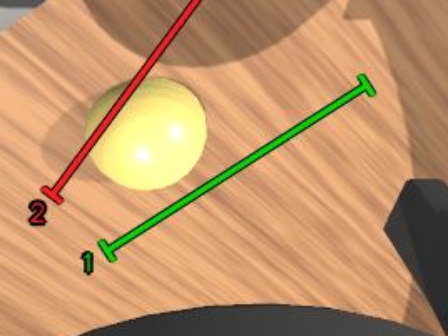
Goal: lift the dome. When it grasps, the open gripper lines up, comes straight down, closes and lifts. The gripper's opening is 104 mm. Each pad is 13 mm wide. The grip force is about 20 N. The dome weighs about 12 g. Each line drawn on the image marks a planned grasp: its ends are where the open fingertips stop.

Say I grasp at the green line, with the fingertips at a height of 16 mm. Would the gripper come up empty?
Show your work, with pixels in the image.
Open fingertips: (107, 250) and (366, 85)
Way in: clear.
Between the pads: nothing. They close 3 mm to the side of it.
Answer: Yes
